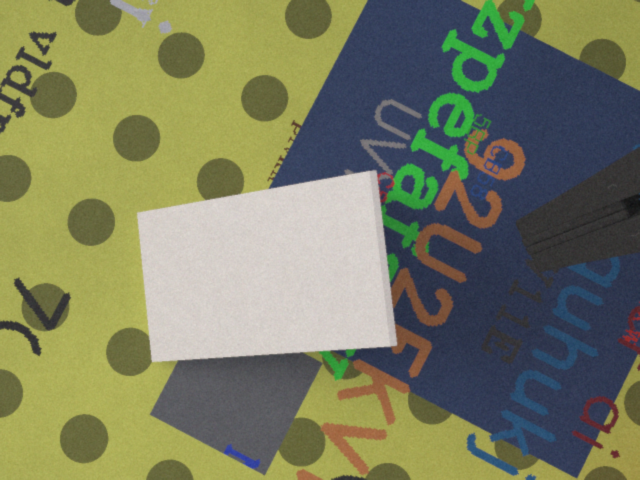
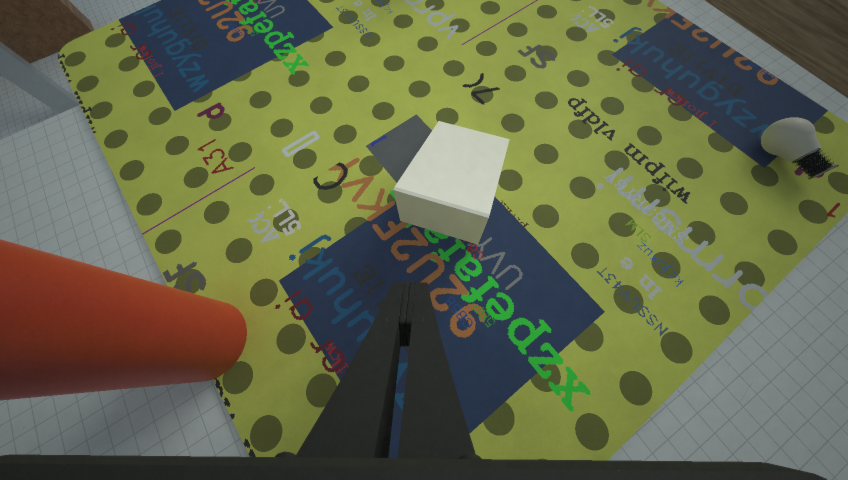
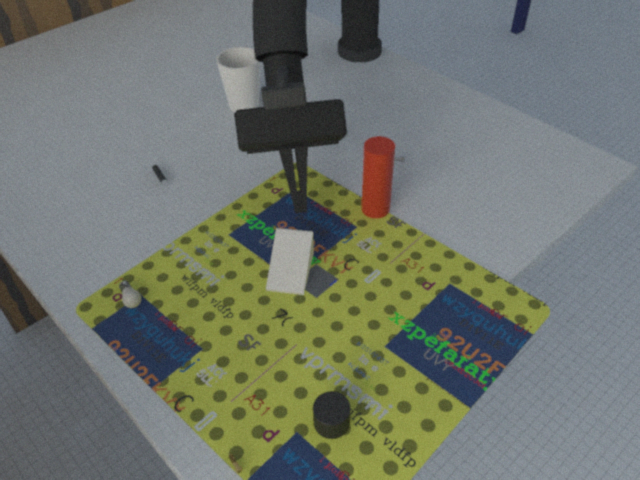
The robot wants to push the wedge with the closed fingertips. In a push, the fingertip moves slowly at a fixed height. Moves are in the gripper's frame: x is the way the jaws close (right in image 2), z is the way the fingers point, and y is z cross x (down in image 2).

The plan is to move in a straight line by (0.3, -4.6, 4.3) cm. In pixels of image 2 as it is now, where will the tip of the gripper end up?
(418, 178)

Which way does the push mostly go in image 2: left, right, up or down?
up

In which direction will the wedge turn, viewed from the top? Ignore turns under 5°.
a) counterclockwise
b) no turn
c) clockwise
c

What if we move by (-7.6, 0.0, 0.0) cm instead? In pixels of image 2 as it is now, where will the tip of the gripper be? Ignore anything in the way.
(255, 292)

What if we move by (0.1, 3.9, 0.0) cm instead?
(415, 355)
